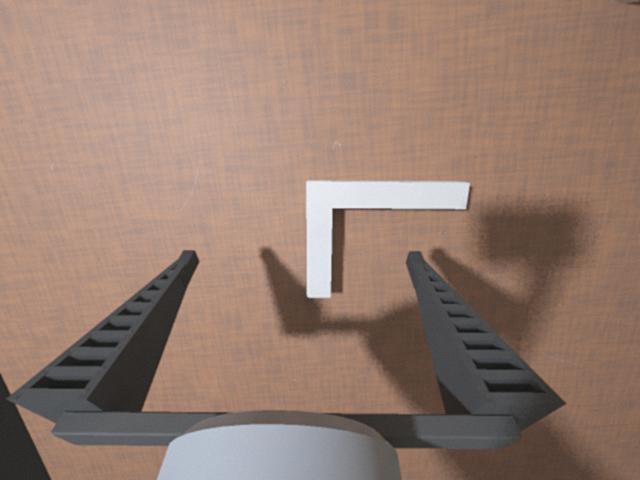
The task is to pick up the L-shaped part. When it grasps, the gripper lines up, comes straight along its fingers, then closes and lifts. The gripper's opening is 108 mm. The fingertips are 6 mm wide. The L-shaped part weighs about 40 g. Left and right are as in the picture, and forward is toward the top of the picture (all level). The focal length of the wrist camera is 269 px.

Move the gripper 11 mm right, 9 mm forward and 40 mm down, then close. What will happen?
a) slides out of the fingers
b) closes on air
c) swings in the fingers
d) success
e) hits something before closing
d

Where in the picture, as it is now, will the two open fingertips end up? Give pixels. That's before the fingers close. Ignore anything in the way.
(239, 222) and (405, 223)

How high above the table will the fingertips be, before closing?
13 mm
